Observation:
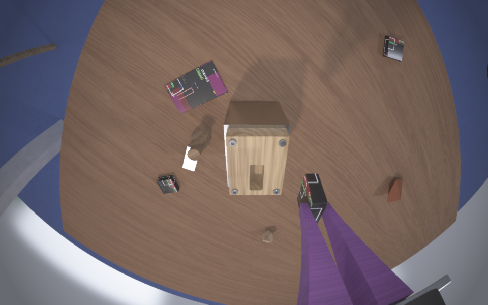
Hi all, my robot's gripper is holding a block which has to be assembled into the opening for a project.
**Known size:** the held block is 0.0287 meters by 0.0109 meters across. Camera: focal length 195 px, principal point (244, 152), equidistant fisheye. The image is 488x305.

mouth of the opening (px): (256, 178)
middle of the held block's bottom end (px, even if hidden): (307, 186)
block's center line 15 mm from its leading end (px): (311, 202)
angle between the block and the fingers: 11°
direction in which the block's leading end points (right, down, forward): [0.03, -0.61, 0.79]
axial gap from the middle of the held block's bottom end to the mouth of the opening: 31.2 mm
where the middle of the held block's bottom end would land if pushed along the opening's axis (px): (298, 162)

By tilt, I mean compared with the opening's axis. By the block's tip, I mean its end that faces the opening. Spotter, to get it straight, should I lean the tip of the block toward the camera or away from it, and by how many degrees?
Away from the camera, 5°

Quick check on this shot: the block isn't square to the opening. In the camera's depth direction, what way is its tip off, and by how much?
Toward the camera, 5°

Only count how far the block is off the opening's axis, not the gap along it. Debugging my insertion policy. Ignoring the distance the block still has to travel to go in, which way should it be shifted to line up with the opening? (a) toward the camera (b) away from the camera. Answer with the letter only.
b

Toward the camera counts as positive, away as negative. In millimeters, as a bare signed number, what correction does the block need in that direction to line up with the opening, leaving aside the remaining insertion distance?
-7.4
